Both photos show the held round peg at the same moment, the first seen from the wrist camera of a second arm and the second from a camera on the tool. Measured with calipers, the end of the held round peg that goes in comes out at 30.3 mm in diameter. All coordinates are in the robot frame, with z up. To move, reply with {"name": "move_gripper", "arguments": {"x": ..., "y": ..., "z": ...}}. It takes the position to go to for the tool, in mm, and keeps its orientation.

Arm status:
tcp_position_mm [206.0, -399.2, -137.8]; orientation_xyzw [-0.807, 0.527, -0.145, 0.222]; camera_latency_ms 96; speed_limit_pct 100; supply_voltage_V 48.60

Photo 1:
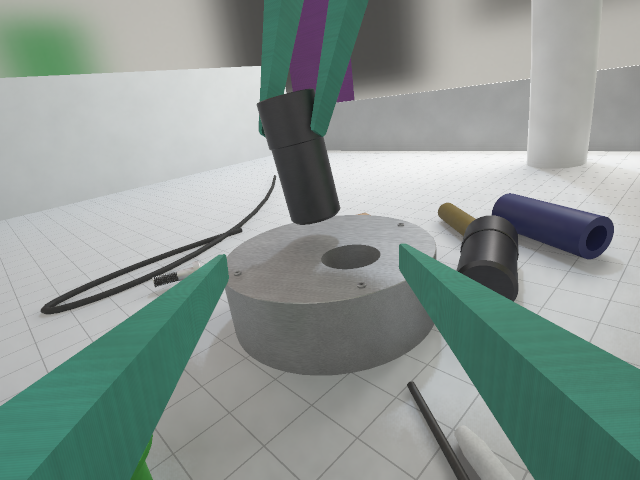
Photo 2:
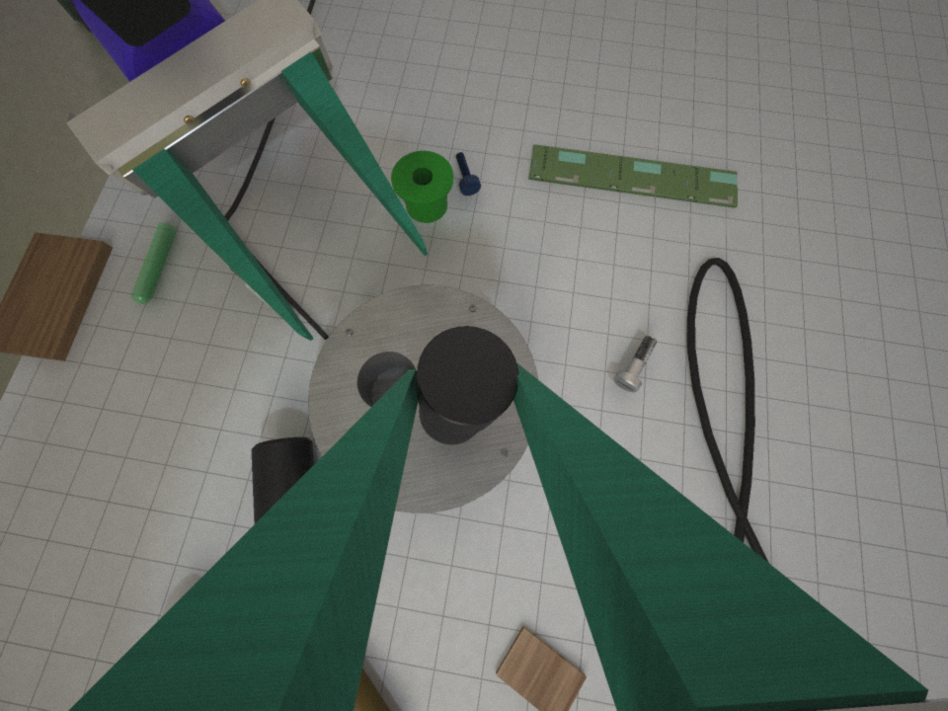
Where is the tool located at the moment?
[206.0, -399.2, -137.8]
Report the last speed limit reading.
100%
